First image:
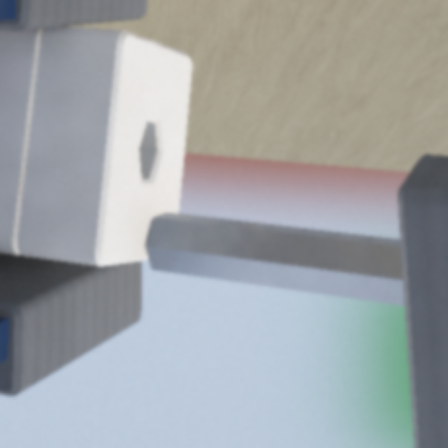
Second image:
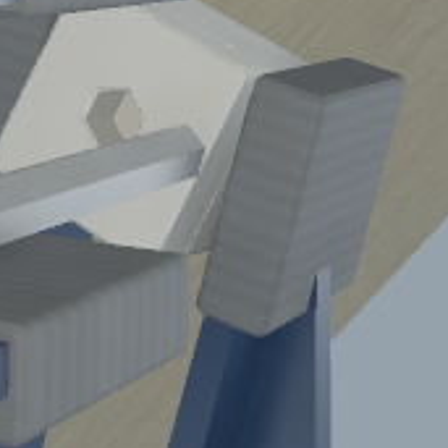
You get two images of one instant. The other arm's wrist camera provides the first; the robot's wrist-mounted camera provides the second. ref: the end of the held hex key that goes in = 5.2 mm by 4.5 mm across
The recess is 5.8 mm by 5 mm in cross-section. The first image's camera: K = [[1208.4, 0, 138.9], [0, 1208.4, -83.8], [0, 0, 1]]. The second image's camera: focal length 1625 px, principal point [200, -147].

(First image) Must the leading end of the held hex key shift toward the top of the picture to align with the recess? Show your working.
Leading end at [156, 240], recess at [151, 150]
Gap along the axis ≈ 0.9 mm
Pushed straight in, it lands at [146, 238]
Its miss has a component of 88.4 px toward the bottom of the picture
Scale that way ≈ 11.68 px/mm
Offset = 88.4 / 11.68 = 7.6 mm
Answer: yes
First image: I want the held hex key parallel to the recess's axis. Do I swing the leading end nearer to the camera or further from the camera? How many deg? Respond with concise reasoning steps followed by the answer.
If it were straight, the held hex key would be seen about 72° from end-on
It's seen about 64° from end-on
Its back end leans 72 - 64 = 8° nearer to the camera, so its leading end points further from the camera
Answer: 8 degrees nearer
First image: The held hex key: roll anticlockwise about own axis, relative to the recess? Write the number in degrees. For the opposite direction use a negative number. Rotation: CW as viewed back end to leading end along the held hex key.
9
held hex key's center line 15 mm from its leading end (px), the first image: [320, 261]
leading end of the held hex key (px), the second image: [181, 152]
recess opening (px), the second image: [112, 118]
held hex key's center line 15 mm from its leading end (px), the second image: [97, 178]
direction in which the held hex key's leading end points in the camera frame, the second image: [0.43, 0.03, 0.90]
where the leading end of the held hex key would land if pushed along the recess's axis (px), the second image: [185, 151]
